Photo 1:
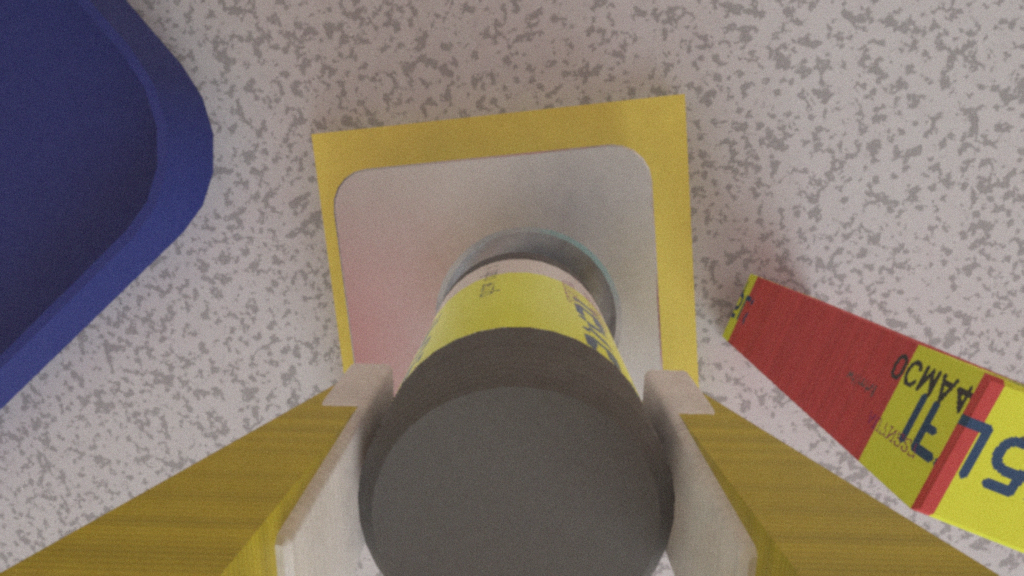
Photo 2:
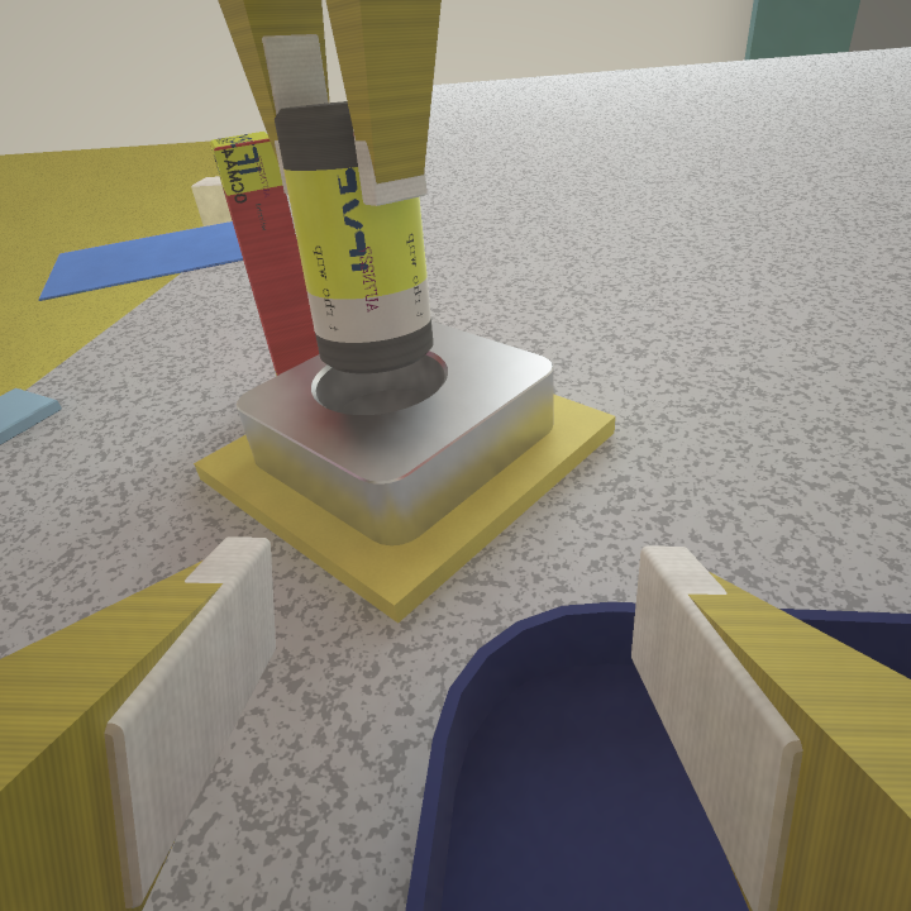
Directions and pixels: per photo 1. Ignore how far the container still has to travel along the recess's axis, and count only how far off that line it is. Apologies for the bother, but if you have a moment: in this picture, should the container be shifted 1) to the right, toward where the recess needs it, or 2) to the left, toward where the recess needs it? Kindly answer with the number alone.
1
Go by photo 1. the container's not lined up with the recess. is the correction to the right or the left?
to the right
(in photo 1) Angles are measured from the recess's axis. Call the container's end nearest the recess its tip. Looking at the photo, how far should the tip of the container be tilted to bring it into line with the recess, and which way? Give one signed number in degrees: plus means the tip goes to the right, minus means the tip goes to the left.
4.4°
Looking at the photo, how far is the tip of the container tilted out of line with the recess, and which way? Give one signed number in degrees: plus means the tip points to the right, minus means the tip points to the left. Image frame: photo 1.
-4.4°
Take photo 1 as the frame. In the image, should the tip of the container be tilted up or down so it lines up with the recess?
down
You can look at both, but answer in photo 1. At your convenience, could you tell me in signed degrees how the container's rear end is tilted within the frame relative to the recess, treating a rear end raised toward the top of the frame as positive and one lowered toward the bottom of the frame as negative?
-4.8°
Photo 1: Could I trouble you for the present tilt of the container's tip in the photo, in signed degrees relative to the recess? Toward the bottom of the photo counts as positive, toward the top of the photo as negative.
-4.8°
